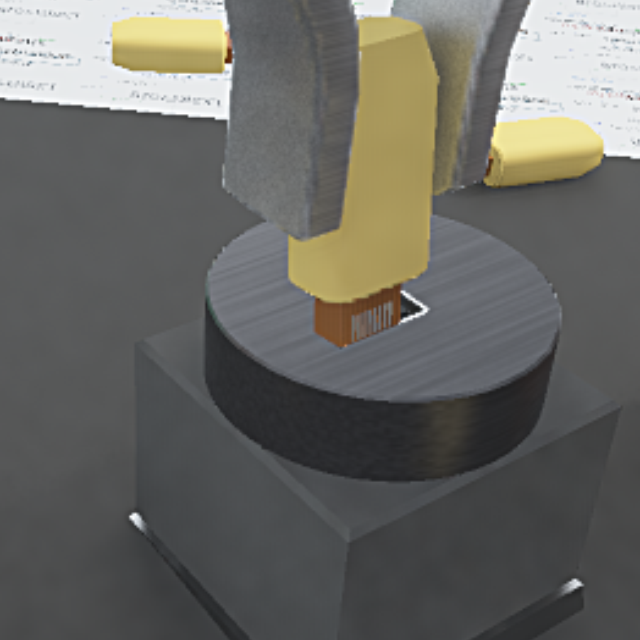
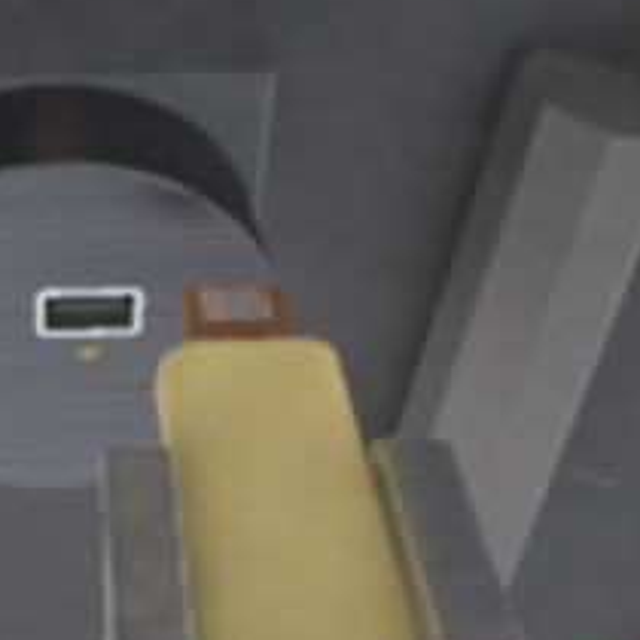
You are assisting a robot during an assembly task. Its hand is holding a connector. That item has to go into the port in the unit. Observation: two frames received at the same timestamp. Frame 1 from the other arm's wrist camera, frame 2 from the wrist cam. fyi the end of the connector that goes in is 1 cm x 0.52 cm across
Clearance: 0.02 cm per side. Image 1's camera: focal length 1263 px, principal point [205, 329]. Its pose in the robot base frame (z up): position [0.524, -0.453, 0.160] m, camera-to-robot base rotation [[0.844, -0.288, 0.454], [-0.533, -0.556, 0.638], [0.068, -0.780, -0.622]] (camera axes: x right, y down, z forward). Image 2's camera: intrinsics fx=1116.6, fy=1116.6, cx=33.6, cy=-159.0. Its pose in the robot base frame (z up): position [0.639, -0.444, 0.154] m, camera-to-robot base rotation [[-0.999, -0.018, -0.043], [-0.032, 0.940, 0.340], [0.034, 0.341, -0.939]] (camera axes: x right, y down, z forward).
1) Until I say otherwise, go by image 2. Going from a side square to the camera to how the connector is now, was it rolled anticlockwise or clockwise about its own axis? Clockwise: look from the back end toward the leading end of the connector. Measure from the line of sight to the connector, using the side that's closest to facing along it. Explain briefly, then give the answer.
Across its leading end, its midline runs from [181, 303] to [277, 300]
Square to the camera, that would run from [181, 310] to [277, 293]
So it's rolled about 12° clockwise
Answer: Clockwise
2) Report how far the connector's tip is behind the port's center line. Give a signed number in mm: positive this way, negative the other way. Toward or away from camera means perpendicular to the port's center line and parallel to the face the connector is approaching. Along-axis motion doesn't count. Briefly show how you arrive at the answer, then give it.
Image 2: leading end at [229, 301], port at [89, 312]
Image 1: leading end at [357, 328], port at [384, 311]
Let g be the gap along the axis, d the offset away from image 2's camera, and s the offset to the right in image 2
s ≈ 15.1 mm
In image 2 it looks 0.2 mm out along the axis: 0.74 g + 0.67 d - 0.05 s = 0.2
In image 1 it looks -3.1 mm across the axis (right is positive): -0.82 d - 0.58 s = -3.1
Solving: g = 7.5 mm, d = -6.9 mm
Answer: -6.9
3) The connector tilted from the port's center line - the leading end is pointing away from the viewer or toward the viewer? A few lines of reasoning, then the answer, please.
If it were straight, the connector would be seen about 48° from end-on
It's seen about 54° from end-on
Its back end leans 54 - 48 = 6° away from the viewer, so its leading end points toward the viewer
Answer: Toward
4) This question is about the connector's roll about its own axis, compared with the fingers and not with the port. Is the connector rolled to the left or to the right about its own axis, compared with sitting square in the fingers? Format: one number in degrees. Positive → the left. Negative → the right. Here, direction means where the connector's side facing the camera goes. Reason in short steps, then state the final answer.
Across its leading end, its midline runs from [181, 303] to [277, 300]
Square in the fingers, that would run from [181, 304] to [278, 298]
So it's rolled about 3° to the right
Answer: -3
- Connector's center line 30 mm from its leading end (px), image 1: [362, 101]
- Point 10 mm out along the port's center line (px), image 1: [391, 250]
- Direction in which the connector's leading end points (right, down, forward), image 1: [0.04, 0.87, 0.49]
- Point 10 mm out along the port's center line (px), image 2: [96, 389]
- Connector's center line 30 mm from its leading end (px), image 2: [298, 626]
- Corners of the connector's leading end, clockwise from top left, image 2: [182, 286], [280, 283], [275, 316], [179, 319]
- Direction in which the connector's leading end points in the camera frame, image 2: [-0.03, -0.51, 0.86]
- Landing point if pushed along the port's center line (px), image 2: [216, 246]
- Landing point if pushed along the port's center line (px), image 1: [351, 377]
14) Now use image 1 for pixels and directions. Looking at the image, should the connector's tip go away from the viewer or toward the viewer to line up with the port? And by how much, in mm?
Away, 16.3 mm
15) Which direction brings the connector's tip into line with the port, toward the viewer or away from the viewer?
Away
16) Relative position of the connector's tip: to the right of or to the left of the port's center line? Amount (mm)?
Left, 3.3 mm
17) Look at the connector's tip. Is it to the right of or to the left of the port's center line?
Left
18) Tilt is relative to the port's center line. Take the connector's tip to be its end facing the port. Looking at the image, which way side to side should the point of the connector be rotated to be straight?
Left
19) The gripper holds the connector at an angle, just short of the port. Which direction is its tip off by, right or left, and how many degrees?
Right, 4 degrees
